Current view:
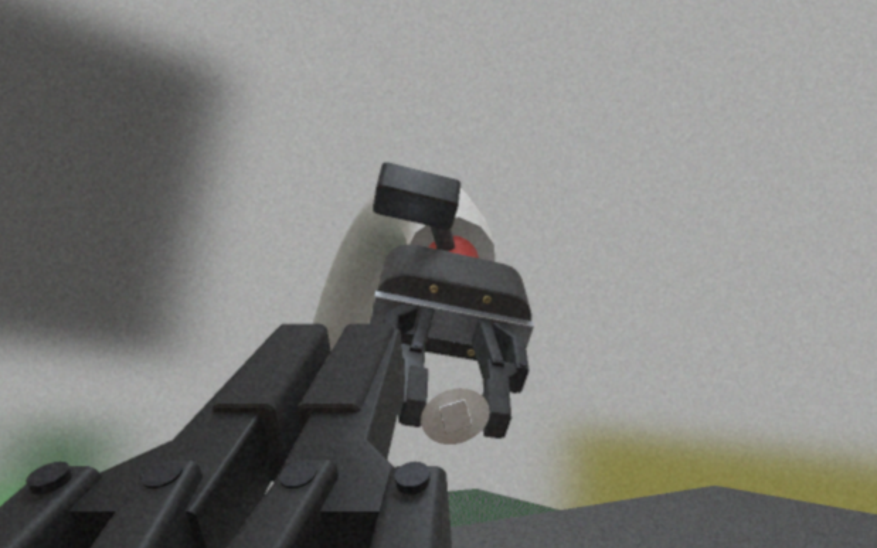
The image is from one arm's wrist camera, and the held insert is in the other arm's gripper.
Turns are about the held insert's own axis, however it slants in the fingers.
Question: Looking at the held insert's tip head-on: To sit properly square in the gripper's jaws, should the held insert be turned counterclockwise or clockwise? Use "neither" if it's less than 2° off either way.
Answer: Clockwise
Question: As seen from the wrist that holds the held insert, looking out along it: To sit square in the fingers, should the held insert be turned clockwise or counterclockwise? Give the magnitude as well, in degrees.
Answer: Counterclockwise, 26°
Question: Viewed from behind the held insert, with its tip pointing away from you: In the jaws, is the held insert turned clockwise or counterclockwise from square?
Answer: Clockwise
